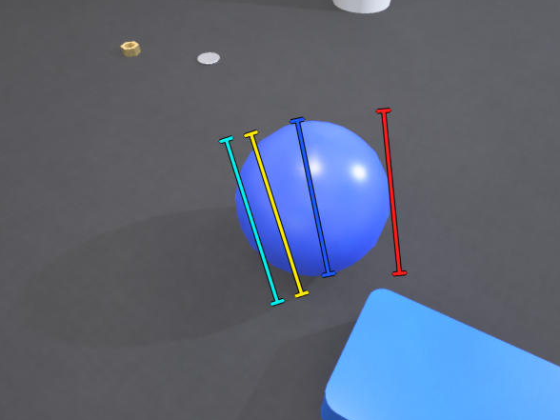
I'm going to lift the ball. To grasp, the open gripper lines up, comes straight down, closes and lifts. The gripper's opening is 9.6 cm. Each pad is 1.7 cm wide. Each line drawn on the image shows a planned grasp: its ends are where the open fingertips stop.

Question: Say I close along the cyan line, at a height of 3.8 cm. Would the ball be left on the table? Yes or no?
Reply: Yes
